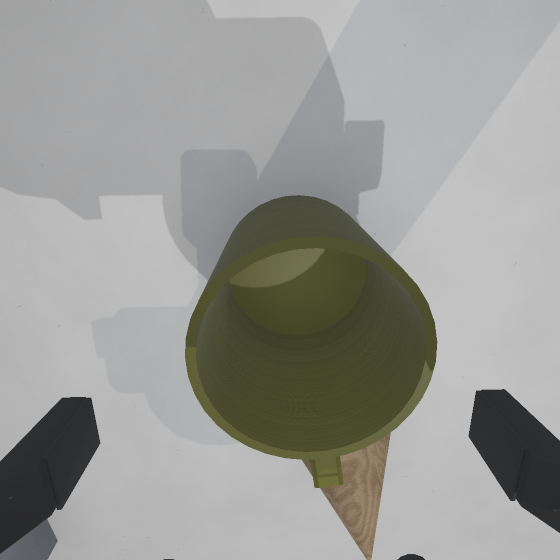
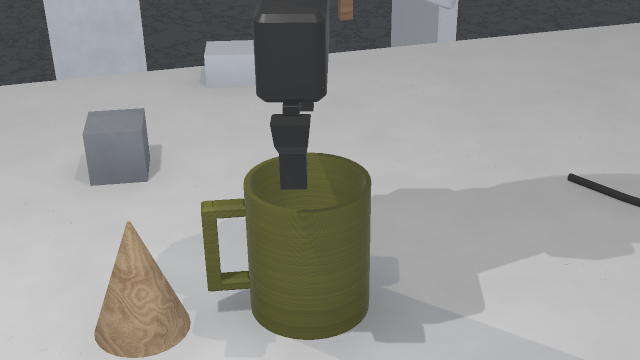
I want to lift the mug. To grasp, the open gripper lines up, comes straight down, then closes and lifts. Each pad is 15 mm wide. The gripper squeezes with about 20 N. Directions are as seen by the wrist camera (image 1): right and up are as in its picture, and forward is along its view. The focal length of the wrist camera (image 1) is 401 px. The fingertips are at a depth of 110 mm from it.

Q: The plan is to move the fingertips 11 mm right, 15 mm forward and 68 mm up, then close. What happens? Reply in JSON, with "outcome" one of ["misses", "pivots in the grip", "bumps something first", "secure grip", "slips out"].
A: {"outcome": "misses"}

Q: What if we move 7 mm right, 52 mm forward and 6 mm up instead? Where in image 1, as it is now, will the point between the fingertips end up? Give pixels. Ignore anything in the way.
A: [299, 359]

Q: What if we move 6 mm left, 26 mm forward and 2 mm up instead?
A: [267, 384]

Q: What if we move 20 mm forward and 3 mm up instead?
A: [283, 387]
